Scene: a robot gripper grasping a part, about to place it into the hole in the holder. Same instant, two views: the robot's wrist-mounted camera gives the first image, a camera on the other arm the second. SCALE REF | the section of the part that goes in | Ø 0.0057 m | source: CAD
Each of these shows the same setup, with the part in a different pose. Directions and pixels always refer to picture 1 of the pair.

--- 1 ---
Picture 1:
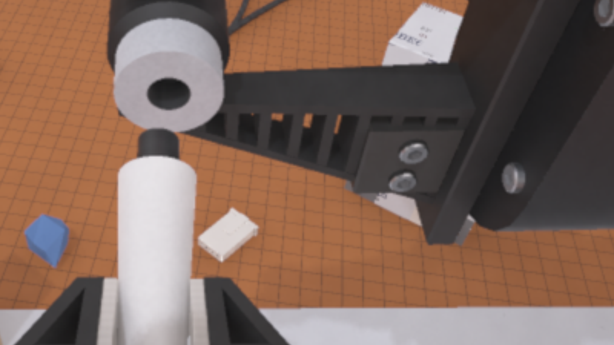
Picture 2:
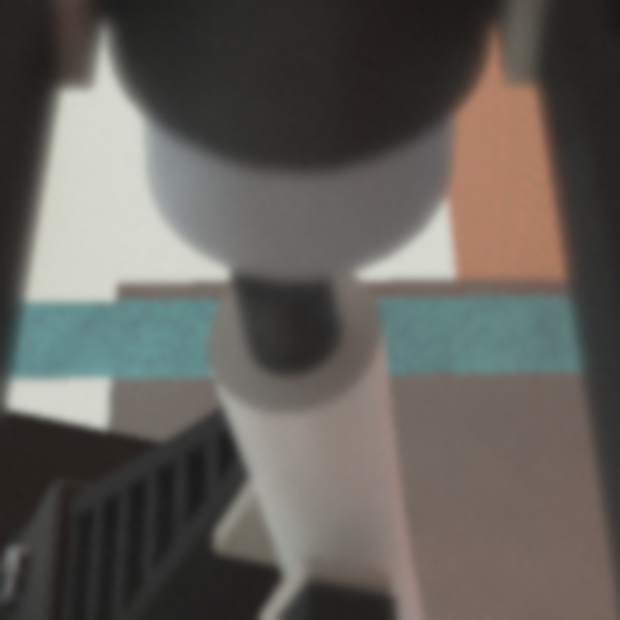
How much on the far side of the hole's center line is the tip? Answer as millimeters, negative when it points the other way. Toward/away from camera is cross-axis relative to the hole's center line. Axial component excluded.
-1
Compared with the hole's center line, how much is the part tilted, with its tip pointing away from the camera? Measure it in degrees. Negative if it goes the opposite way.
-9
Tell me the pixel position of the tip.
x=158, y=139
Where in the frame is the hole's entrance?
x=168, y=94
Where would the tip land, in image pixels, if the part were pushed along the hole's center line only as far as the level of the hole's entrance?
x=158, y=88
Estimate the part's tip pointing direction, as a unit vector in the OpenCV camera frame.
[0.00, -0.87, 0.49]

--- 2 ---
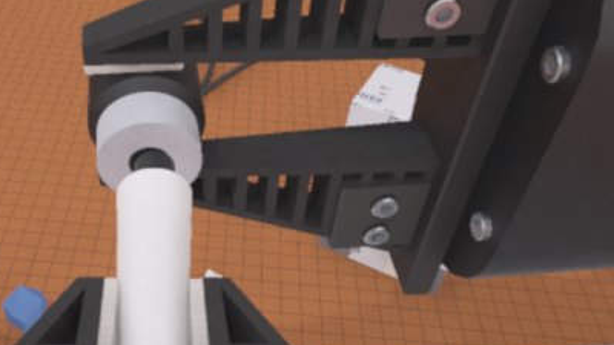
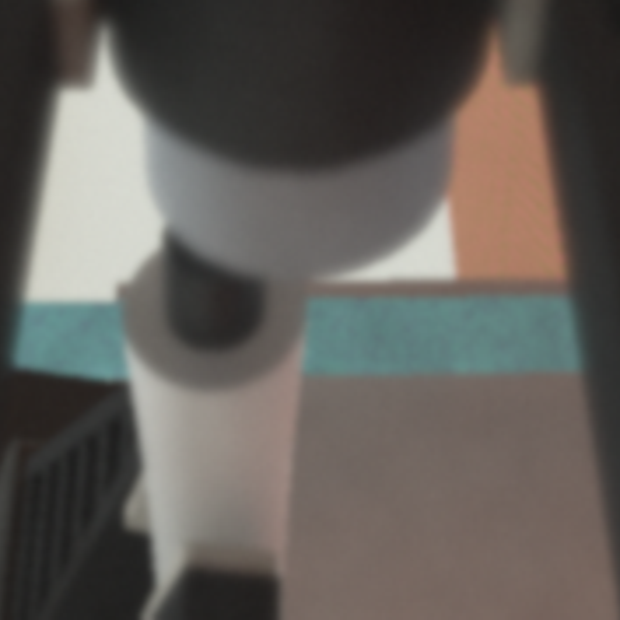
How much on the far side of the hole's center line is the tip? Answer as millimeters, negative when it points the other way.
-5
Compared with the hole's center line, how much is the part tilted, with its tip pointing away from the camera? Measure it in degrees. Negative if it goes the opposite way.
1
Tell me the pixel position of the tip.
x=154, y=165
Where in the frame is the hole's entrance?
x=149, y=162
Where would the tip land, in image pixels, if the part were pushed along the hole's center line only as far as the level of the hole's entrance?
x=152, y=140
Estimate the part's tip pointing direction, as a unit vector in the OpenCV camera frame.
[-0.04, -0.72, 0.69]

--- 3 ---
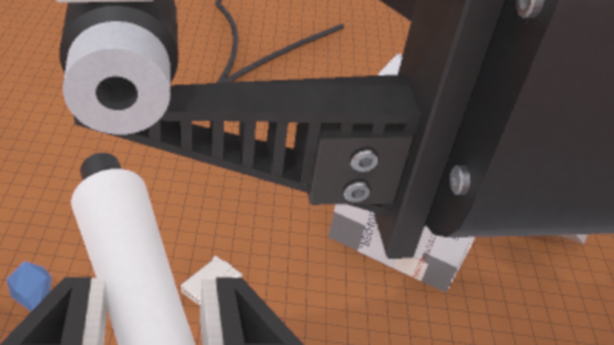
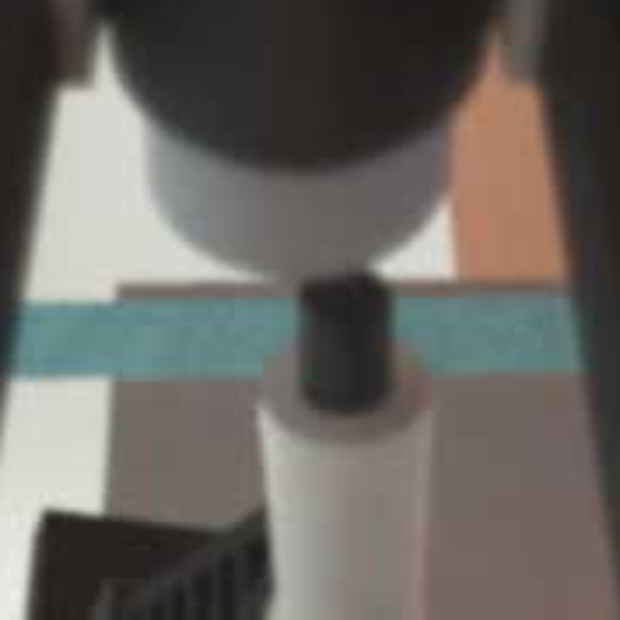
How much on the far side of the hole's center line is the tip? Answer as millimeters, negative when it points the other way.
3
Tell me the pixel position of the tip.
x=99, y=166
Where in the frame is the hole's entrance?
x=116, y=93
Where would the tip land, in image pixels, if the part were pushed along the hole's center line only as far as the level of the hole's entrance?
x=104, y=107
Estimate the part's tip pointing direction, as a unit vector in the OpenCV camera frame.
[-0.30, -0.71, 0.64]

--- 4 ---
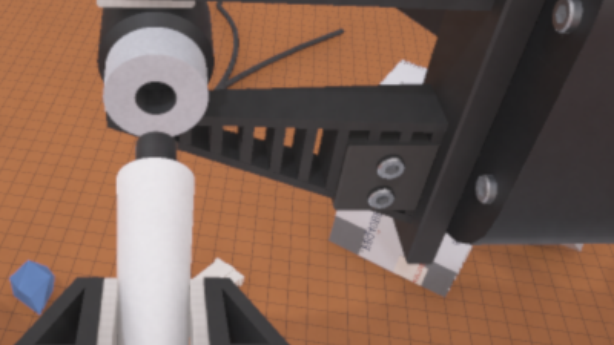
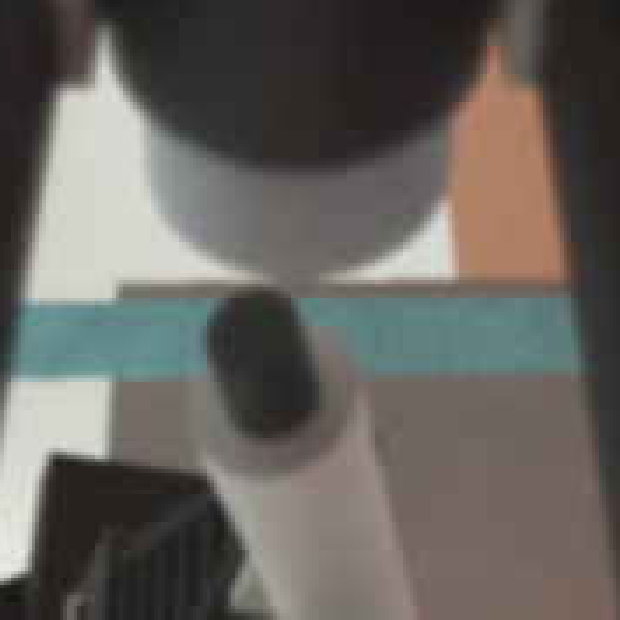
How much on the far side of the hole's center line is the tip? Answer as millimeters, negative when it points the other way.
-3
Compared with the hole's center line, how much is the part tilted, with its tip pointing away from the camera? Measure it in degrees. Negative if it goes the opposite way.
-12
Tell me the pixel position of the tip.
x=156, y=143
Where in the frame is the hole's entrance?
x=155, y=98
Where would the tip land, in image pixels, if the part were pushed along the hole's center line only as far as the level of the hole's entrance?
x=156, y=84
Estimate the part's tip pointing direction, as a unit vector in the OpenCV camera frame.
[-0.02, -0.85, 0.53]

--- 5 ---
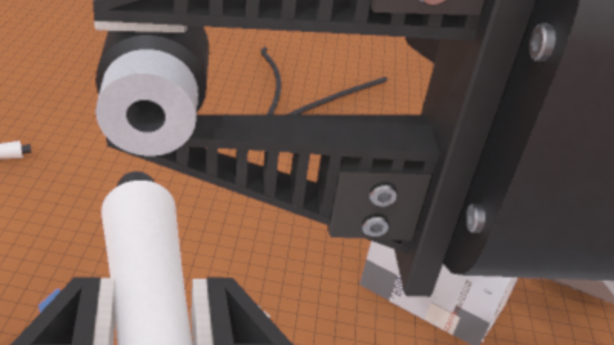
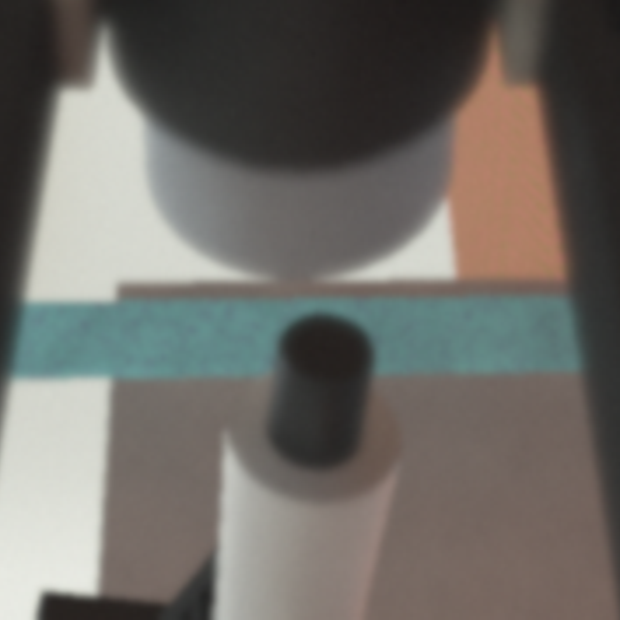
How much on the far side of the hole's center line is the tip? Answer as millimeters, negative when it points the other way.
2
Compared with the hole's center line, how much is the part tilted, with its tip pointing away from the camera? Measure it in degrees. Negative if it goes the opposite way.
8
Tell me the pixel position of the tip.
x=135, y=186
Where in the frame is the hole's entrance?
x=145, y=116
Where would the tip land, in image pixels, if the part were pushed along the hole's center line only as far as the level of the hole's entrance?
x=146, y=124
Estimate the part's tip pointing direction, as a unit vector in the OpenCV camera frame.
[-0.14, -0.59, 0.80]
